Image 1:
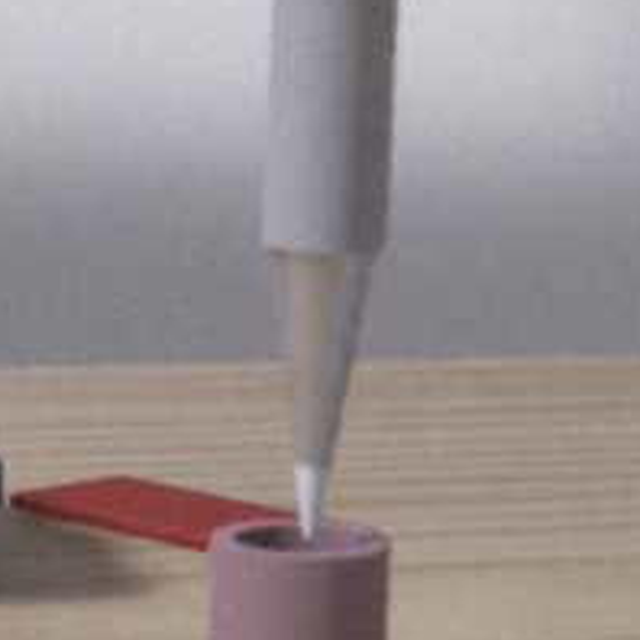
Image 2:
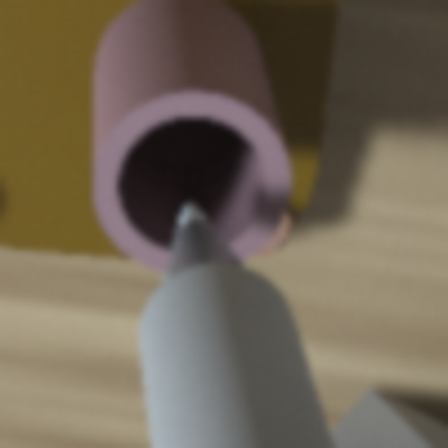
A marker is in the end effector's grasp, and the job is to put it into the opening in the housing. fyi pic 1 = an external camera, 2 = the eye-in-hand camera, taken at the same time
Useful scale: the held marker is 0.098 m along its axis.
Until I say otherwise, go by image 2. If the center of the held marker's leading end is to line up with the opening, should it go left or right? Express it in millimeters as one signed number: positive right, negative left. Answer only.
0.3

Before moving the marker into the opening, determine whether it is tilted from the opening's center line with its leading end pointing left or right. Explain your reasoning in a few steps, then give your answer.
Leading end at (190, 210)
30 mm back along its center line: (221, 354)
If it were straight, that would be at (207, 360)
The difference has a component of 14.7 px right
At about 14.08 px/mm, that's 14.7 / 14.08 = 1.0 mm
Its rear end leans asin(1.0 / 30) = 2° that way, so its leading end points left
Answer: left

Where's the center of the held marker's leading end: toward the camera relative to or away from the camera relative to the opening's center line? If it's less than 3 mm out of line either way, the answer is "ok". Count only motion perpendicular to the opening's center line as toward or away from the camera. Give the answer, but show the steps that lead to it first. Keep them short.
Image 2: leading end at (190, 210), opening at (191, 185)
Image 1: leading end at (310, 536), opening at (300, 538)
Let g be the gap along the axis, d the offset away from image 2's camera, and s the offset to the right in image 2
s ≈ -0.3 mm
In image 2 it looks 2.1 mm out along the axis: 0.35 g + 0.94 d = 2.1
In image 1 it looks 0.2 mm out along the axis: 0.98 g - 0.17 d + 0.12 s = 0.2
Solving: g = 0.6 mm, d = 2.0 mm
Answer: ok
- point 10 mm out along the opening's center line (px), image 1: (303, 432)
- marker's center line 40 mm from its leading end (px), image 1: (331, 97)
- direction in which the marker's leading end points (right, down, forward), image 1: [-0.05, 0.98, 0.19]
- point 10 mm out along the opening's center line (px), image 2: (196, 228)
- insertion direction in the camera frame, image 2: [0.10, -0.34, 0.93]
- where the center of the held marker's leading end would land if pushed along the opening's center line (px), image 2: (190, 208)
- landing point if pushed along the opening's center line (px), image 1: (310, 543)
